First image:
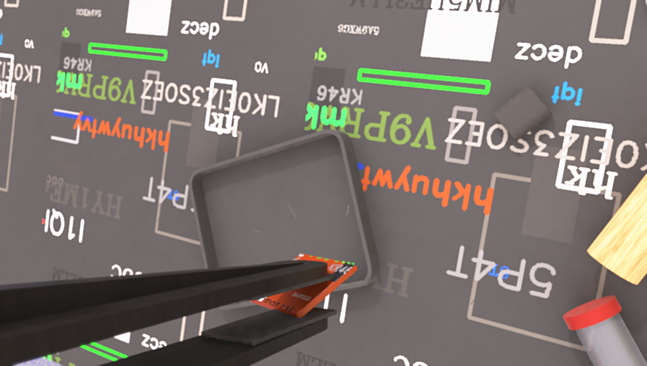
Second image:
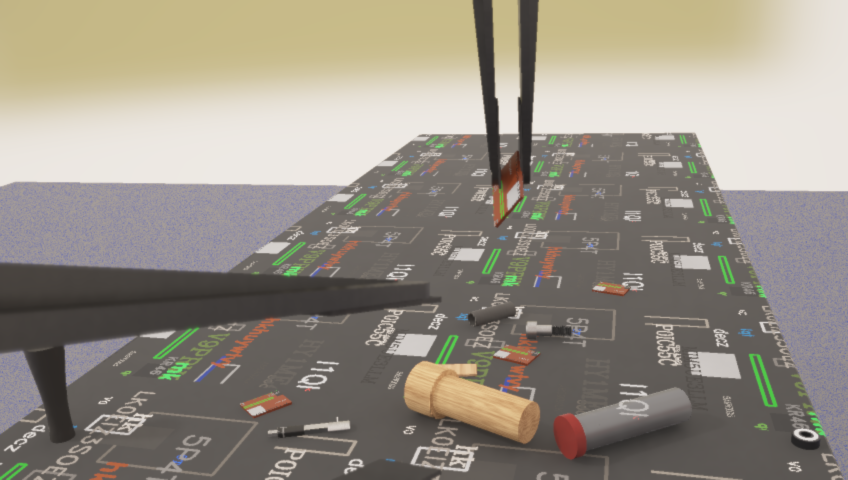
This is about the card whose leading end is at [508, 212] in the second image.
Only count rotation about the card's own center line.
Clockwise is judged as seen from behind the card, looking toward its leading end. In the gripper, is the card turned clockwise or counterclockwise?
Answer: counterclockwise
